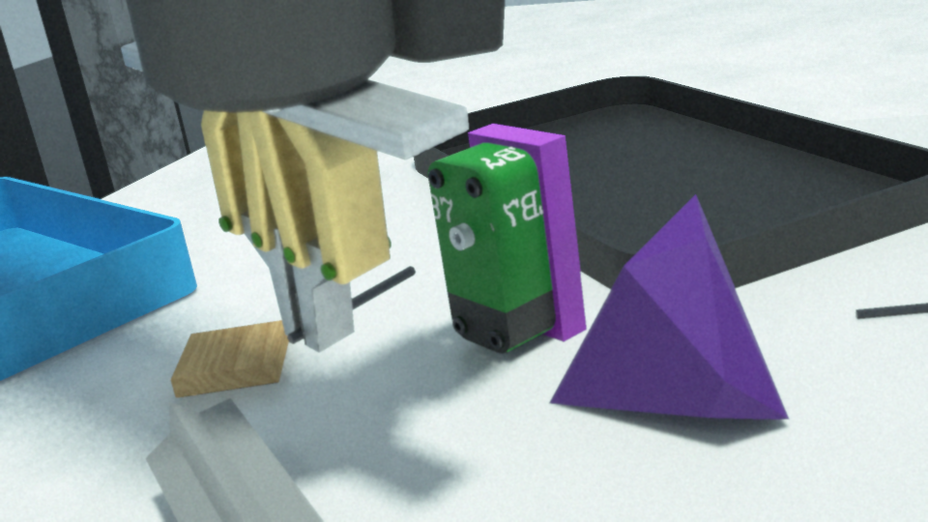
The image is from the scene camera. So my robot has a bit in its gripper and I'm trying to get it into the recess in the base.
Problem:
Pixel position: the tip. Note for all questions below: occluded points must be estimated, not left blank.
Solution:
[412, 270]

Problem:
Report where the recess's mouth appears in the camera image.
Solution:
[457, 238]

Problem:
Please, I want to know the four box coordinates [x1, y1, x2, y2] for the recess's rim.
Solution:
[453, 233, 460, 243]

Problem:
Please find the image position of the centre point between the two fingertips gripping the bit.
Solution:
[319, 333]

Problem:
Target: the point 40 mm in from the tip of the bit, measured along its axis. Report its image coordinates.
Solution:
[309, 328]

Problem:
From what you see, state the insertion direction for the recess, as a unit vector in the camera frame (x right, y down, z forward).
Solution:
[0.76, -0.35, 0.55]

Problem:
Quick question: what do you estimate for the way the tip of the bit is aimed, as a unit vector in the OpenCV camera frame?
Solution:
[0.69, -0.41, 0.60]

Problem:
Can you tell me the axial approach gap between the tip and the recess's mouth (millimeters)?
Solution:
17.8 mm

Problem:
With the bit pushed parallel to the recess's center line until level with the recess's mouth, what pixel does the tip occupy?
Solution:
[458, 249]

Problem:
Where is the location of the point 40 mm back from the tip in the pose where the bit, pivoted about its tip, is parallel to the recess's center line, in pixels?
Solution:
[300, 320]

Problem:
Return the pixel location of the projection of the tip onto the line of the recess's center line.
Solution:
[411, 258]

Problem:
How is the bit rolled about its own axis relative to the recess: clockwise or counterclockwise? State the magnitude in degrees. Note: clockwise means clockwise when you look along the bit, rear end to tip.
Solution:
Unclear from this view: probably between 23 degrees clockwise and 18 degrees counterclockwise. I'd look again from closer, or from another side.

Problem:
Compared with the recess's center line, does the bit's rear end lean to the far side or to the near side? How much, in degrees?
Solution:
near side, 4 degrees

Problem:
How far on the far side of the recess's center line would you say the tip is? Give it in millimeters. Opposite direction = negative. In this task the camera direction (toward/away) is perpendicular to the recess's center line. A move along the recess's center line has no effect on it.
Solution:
+1.8

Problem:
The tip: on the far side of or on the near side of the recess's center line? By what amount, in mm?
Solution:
far side, 1.8 mm

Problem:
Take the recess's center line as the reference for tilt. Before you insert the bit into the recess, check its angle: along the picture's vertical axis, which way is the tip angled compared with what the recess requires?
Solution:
Up

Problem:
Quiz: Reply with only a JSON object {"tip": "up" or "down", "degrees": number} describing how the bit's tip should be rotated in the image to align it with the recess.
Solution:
{"tip": "down", "degrees": 5}

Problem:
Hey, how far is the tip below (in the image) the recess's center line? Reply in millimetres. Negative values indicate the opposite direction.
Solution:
+3.3
